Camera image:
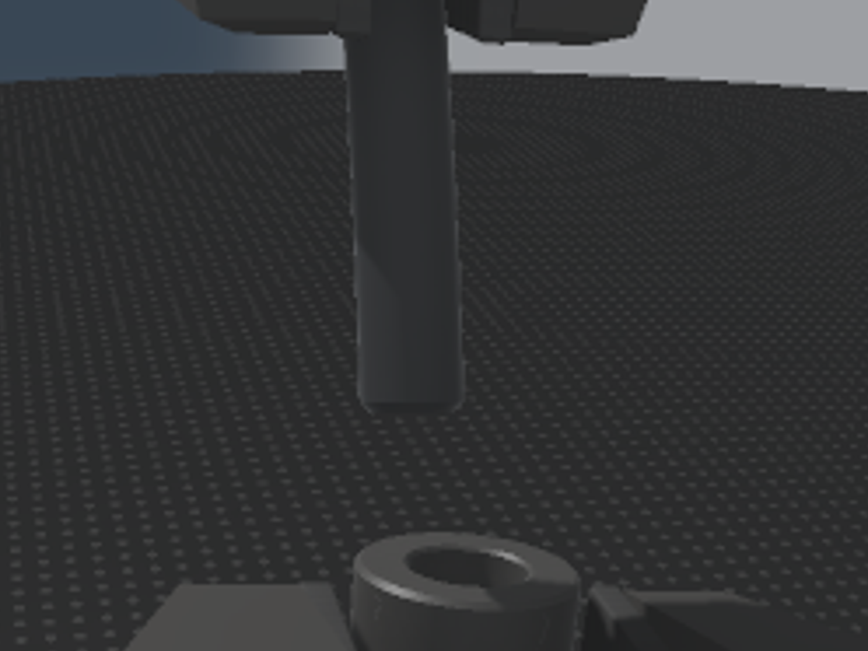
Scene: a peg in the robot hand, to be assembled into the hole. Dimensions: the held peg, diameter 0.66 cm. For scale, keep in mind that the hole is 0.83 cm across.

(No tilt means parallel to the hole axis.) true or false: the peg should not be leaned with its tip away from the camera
false
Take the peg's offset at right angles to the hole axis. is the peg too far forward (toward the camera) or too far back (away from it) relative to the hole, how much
too far forward, 3.0 mm
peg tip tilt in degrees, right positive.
5.4
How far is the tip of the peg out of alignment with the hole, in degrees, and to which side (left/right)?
5.4 degrees, right
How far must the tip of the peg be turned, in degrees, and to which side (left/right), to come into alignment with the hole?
5.4 degrees, left
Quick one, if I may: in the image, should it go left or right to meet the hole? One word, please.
right
